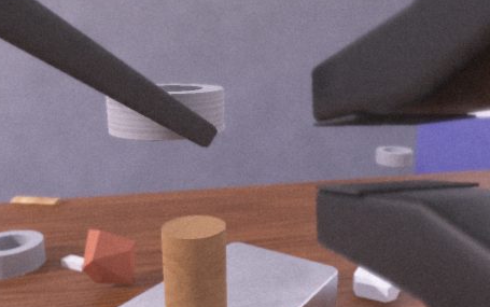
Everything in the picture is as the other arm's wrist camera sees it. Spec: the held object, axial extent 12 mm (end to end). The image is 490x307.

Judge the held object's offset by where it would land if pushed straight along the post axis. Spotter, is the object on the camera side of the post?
Yes
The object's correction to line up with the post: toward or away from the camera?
Away
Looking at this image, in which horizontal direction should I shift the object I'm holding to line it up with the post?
To the right.
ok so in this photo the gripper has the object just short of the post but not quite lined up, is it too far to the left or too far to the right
too far to the left
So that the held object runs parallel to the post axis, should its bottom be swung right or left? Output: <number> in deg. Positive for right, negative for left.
0
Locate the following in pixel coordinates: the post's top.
(193, 226)
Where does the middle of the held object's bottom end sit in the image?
(167, 130)
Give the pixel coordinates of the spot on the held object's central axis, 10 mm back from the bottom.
(166, 96)
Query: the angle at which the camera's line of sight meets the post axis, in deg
69°
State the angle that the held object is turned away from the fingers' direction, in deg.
56°
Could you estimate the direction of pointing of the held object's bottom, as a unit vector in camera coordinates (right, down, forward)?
[0.00, 0.98, 0.22]
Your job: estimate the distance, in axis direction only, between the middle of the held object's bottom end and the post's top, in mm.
32 mm
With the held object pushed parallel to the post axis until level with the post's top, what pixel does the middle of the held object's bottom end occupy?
(172, 232)
